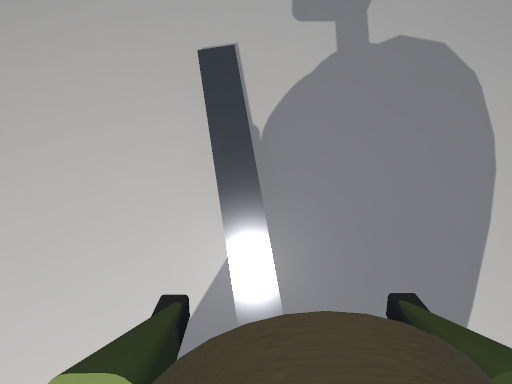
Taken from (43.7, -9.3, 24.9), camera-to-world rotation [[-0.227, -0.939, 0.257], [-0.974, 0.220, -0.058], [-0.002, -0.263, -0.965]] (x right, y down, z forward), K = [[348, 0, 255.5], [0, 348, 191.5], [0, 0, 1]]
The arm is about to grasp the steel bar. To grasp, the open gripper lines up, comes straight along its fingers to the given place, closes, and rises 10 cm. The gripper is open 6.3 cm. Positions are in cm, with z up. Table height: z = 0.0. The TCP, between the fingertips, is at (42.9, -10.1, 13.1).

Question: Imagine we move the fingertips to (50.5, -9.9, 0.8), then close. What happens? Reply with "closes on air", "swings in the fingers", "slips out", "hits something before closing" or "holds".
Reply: holds

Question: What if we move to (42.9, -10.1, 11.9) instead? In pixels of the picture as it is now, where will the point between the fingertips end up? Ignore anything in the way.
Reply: (285, 303)

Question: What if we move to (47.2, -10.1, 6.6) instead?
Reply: (257, 217)

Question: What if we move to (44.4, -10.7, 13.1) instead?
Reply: (294, 255)

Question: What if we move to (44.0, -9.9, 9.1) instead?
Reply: (267, 276)

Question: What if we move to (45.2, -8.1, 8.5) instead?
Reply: (224, 260)

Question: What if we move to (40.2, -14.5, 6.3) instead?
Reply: (375, 332)

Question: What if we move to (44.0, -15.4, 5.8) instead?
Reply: (364, 254)
